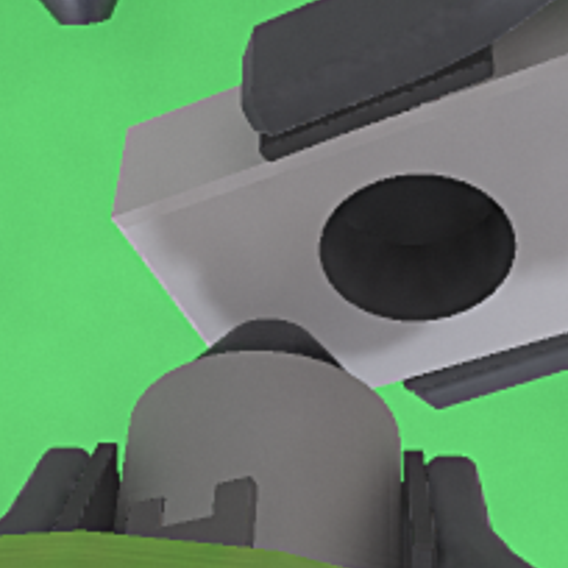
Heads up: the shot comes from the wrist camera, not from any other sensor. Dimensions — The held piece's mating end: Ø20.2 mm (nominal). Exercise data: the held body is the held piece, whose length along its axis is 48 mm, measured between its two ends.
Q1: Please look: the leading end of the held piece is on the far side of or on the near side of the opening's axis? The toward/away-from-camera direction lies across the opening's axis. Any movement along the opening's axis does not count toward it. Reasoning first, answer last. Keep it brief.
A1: Tip at (271, 353), opening at (417, 251)
Gap along the axis ≈ 4.9 mm
Pushed straight in, it lands at (273, 321)
Its miss has a component of 72.7 px to the far side
Scale that way ≈ 6.79 px/mm
Offset = 72.7 / 6.79 = 10.7 mm
So: far side

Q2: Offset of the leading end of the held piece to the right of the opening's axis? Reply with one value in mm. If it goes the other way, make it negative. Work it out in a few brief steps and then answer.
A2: Tip at (271, 353), opening at (417, 251)
Gap along the axis ≈ 4.9 mm
Pushed straight in, it lands at (273, 321)
Its miss has a component of 142.3 px left
Scale that way ≈ 9.31 px/mm
Offset = 142.3 / 9.31 = 15.3 mm
So: -15.3

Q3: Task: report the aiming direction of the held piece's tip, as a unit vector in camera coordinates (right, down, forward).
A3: [0.02, -0.79, 0.62]

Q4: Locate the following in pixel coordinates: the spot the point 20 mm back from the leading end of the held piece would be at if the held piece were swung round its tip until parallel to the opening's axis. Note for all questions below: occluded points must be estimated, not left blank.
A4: (261, 500)
